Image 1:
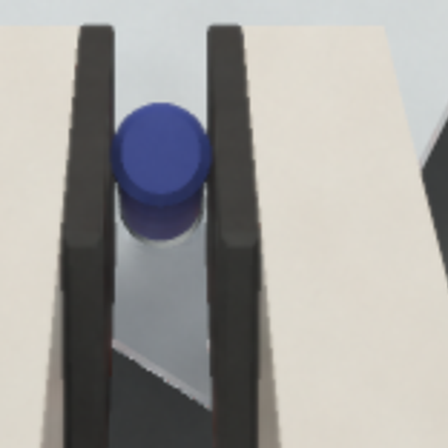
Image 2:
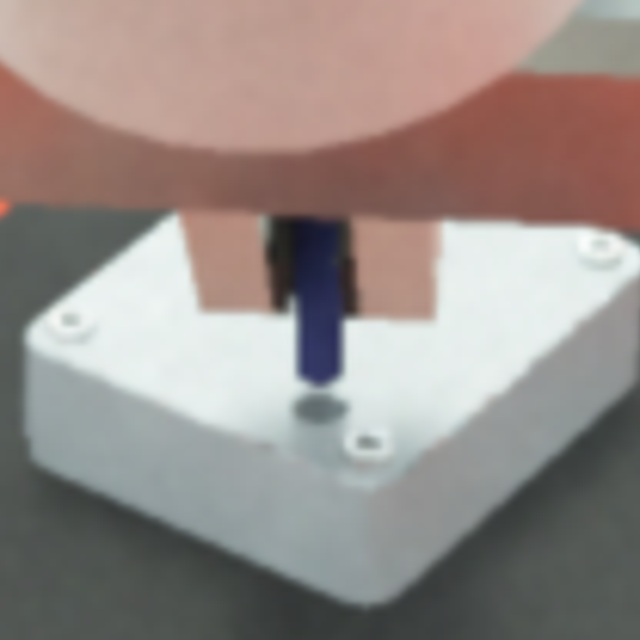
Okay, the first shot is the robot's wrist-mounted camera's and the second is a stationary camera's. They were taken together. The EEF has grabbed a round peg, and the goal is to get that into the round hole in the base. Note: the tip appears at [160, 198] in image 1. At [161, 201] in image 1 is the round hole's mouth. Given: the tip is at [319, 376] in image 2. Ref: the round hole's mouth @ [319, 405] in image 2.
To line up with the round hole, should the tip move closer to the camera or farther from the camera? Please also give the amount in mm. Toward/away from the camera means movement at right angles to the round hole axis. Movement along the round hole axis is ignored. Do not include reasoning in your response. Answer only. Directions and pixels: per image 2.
0.3 mm farther

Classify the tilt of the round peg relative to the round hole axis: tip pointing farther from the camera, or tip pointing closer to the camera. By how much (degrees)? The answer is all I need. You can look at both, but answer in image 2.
0°

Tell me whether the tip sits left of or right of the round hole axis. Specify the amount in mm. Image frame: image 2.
0.1 mm left
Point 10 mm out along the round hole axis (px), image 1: [161, 187]
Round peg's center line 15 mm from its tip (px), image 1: [160, 176]
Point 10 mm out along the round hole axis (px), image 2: [320, 338]
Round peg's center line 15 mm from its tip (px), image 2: [321, 275]
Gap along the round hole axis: 4.6 mm
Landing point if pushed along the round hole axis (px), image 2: [318, 406]
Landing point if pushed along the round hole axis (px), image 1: [160, 204]
